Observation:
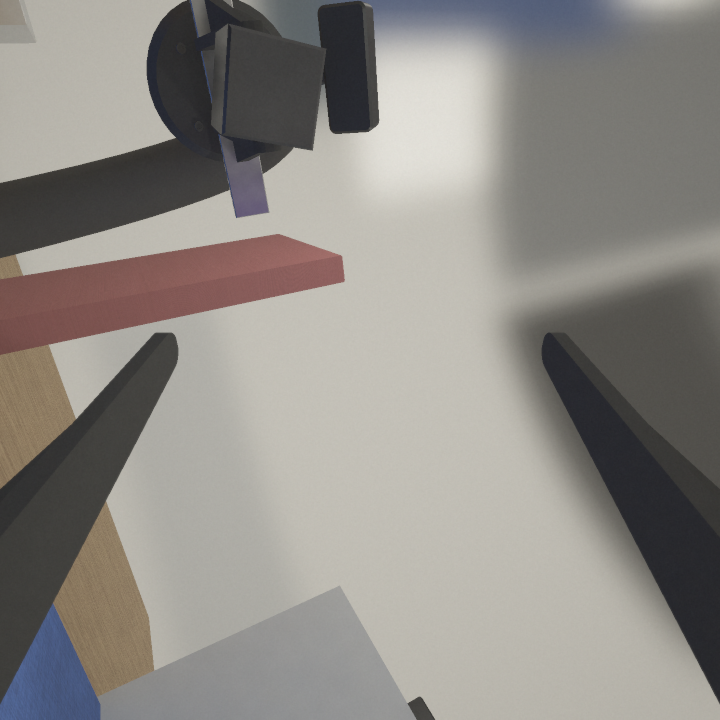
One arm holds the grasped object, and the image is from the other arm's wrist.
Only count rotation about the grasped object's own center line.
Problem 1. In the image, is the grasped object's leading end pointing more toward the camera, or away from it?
toward
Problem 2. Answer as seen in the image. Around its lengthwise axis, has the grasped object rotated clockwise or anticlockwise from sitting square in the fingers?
clockwise
